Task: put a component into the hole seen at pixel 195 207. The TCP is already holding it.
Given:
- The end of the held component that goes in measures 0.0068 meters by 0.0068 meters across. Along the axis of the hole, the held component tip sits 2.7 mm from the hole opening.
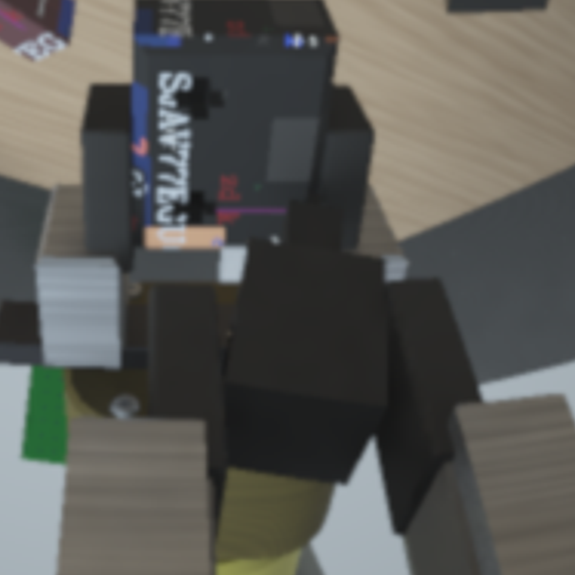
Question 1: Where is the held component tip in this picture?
(311, 207)
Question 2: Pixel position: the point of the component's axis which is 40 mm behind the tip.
(294, 407)
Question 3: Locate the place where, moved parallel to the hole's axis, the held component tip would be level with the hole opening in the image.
(308, 197)
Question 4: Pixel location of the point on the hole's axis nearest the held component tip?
(195, 218)
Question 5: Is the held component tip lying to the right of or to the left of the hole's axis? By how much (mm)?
Right, 19.0 mm
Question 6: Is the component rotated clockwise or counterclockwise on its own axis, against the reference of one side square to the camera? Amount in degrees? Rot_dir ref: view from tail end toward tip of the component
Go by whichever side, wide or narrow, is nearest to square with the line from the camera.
Clockwise, 8°
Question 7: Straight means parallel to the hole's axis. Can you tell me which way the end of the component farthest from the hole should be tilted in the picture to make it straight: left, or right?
Right
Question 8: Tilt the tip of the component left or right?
Left
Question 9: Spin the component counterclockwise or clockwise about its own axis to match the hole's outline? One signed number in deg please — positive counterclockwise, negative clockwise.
3
